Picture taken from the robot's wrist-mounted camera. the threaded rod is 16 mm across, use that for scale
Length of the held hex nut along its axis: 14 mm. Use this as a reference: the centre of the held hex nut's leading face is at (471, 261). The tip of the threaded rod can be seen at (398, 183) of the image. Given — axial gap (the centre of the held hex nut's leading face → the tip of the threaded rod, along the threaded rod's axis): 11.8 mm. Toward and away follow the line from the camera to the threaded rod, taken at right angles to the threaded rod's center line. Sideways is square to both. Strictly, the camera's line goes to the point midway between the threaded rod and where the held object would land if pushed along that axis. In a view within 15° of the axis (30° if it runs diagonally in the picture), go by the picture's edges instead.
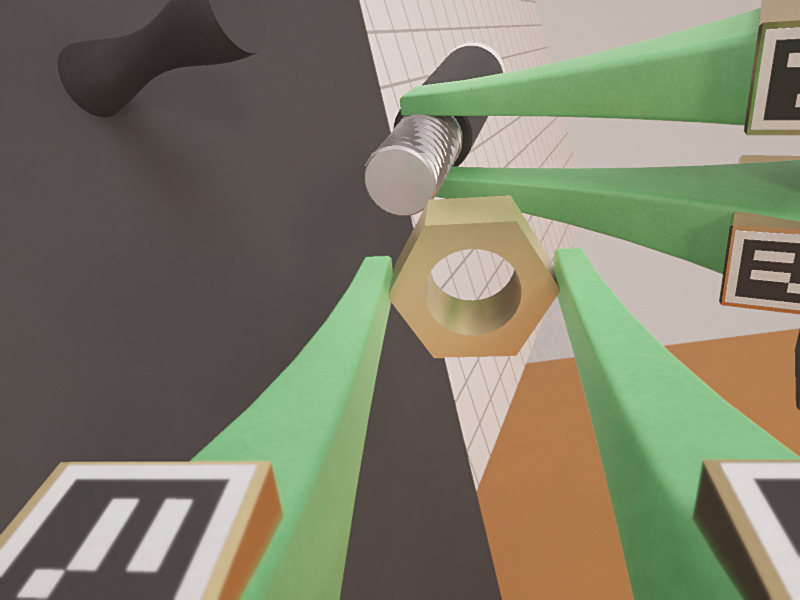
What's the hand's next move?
Tilt the held hex nut's back end 7° left and 12° farther from the camera, pivoting on its leading end. Move the held hex nut 20.0 mm left and 1.0 mm closer to the camera. Then push it straight on.
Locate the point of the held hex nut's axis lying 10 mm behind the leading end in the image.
(472, 284)
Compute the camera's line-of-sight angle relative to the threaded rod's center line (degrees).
29°
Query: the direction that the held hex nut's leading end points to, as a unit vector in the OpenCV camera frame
[0.09, -0.46, 0.88]
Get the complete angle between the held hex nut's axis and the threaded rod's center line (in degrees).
14°
